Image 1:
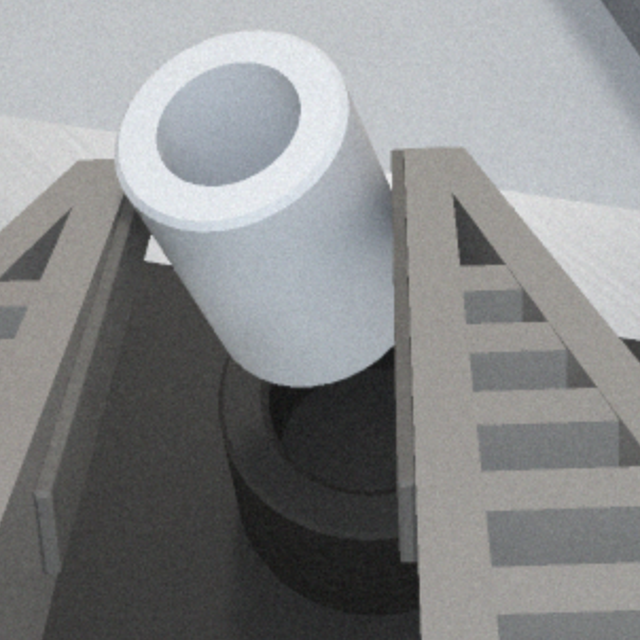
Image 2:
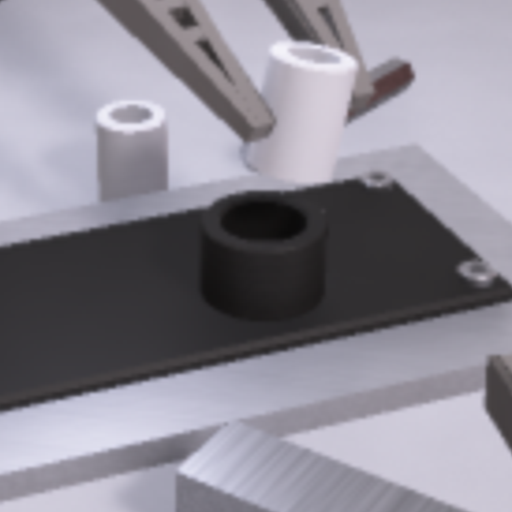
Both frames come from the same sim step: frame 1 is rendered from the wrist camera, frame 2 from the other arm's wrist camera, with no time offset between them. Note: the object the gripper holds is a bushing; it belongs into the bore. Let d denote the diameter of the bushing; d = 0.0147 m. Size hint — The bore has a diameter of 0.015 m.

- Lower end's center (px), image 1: (317, 288)
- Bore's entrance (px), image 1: (371, 390)
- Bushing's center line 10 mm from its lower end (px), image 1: (274, 210)
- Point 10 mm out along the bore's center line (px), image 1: (366, 320)
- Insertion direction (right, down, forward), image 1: [0.03, 0.63, 0.78]
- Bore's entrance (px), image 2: (264, 218)
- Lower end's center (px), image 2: (289, 166)
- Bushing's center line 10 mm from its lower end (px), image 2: (302, 111)
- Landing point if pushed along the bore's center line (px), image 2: (287, 219)
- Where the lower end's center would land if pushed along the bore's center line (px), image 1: (325, 362)

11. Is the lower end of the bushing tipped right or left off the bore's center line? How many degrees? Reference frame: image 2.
9.8° left

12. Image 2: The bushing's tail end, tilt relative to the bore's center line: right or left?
Right

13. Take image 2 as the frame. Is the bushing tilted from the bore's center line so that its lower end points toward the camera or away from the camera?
Toward

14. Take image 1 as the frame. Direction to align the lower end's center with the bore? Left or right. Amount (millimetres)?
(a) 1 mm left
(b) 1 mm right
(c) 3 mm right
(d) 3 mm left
c

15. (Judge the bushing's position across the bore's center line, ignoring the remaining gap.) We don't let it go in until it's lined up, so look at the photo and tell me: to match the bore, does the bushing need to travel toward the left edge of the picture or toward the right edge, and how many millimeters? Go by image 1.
Toward the right edge, 3 mm
